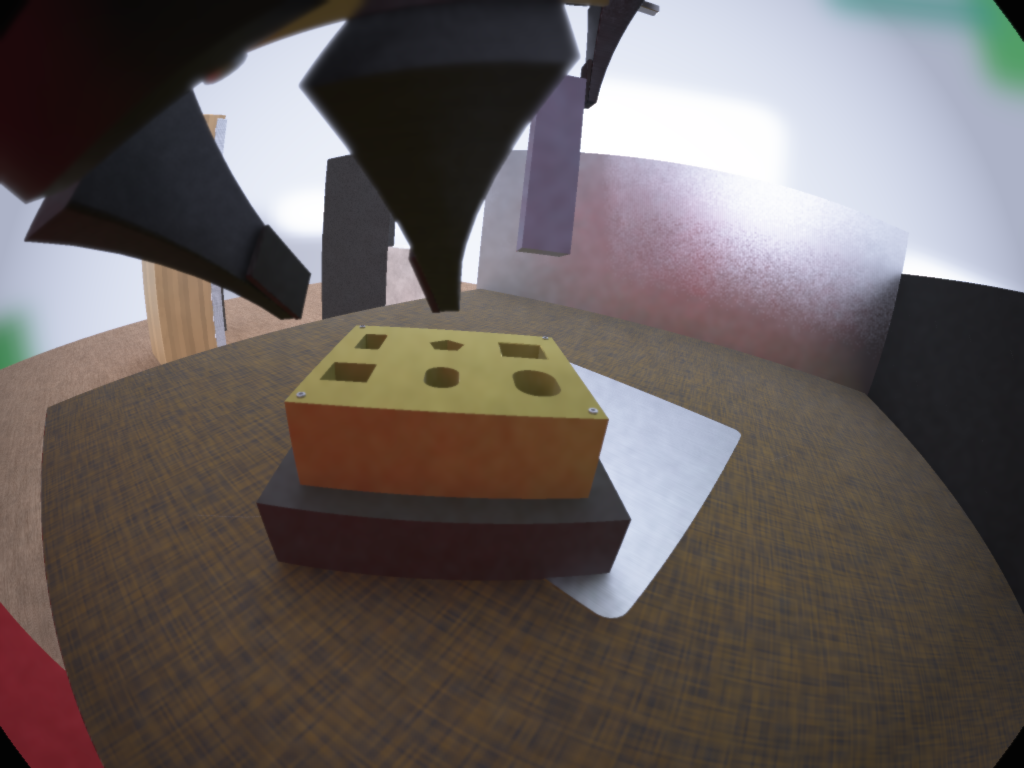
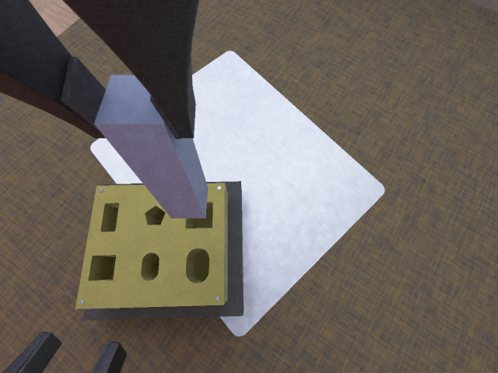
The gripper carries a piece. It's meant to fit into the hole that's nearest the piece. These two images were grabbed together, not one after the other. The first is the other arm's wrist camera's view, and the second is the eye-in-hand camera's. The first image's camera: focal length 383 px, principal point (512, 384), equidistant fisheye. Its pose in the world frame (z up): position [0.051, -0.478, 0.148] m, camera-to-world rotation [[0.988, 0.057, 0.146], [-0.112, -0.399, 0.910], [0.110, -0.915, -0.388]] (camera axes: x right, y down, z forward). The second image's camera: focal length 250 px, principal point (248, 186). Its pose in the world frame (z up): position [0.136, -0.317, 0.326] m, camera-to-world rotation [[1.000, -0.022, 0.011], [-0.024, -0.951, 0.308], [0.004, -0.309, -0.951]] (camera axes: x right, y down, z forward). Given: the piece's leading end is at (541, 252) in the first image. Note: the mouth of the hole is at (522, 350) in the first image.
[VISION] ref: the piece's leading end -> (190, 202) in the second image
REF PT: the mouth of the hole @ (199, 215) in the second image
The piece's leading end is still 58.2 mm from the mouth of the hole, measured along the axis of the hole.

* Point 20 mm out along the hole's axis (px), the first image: (526, 317)
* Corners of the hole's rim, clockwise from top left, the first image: (498, 342), (539, 345), (548, 359), (502, 356)
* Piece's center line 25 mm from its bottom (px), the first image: (546, 208)
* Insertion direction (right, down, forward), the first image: [-0.11, 0.92, 0.39]
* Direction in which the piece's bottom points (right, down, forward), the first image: [-0.10, 0.96, 0.25]
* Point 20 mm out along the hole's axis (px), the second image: (195, 210)
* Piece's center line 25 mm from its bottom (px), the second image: (183, 188)
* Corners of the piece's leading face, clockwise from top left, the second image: (175, 187), (208, 187), (205, 218), (171, 218)
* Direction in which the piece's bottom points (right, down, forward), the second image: [-0.01, 0.44, 0.90]
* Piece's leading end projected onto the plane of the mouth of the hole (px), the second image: (203, 217)
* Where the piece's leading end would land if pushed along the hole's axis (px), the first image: (529, 351)
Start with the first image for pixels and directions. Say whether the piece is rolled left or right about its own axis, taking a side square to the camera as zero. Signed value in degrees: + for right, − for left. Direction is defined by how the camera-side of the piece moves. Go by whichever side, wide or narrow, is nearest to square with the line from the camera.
+10
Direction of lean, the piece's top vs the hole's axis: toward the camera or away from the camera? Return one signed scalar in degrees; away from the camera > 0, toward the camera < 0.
+8
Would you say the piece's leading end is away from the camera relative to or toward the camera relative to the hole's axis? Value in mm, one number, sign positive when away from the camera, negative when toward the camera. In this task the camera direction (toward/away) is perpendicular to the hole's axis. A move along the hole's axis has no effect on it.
-1.3
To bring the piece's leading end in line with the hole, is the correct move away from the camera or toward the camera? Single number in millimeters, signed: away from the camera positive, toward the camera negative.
+1.3
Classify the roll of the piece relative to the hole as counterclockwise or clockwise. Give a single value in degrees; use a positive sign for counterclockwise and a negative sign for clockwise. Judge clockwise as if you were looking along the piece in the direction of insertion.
-1
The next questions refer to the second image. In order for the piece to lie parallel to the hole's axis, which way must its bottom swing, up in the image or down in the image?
Up
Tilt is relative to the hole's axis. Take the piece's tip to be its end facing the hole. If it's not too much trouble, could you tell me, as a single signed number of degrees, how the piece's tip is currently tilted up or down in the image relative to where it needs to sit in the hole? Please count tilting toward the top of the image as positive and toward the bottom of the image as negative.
-8°
